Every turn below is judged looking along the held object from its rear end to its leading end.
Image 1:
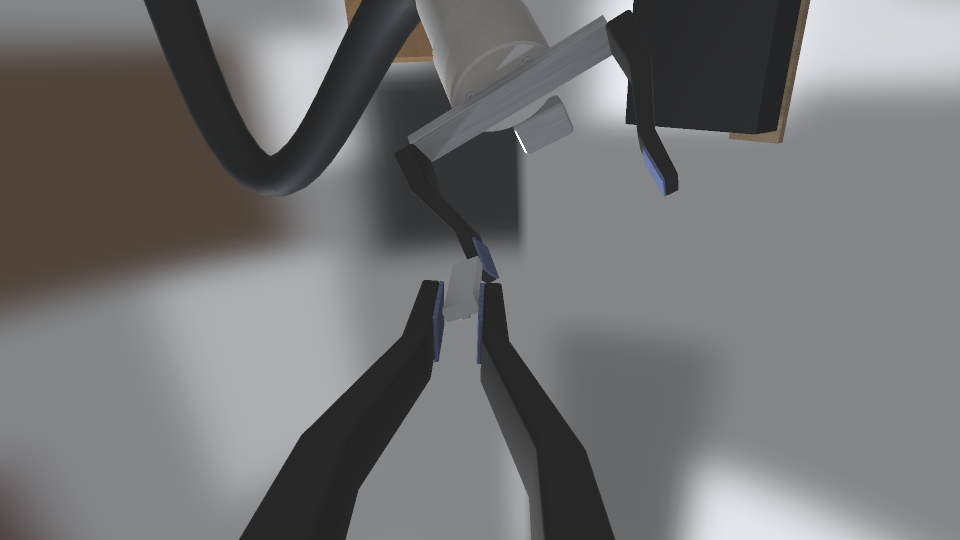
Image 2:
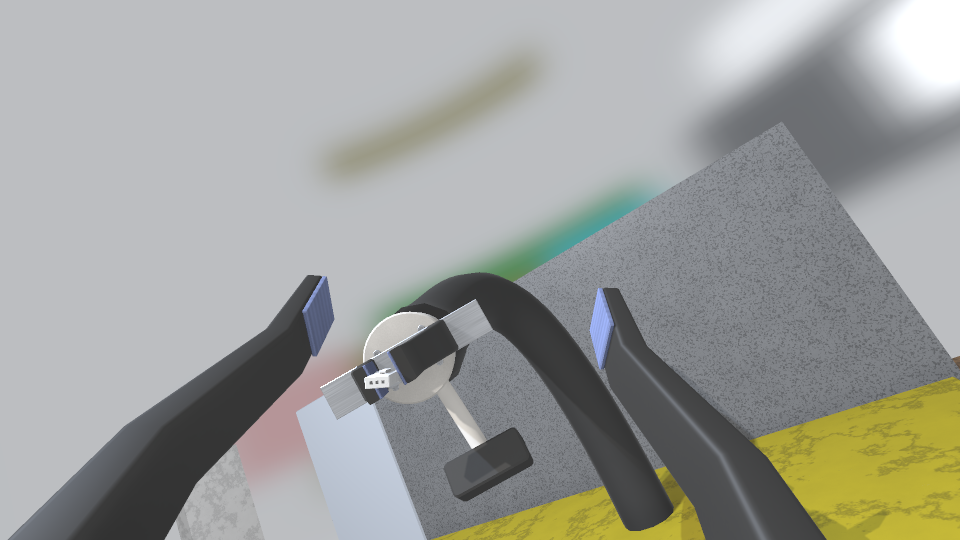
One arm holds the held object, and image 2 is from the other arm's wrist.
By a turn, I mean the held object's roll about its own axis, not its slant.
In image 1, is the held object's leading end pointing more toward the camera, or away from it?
away

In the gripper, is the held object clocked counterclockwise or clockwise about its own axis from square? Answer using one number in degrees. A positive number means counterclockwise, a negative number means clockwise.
25
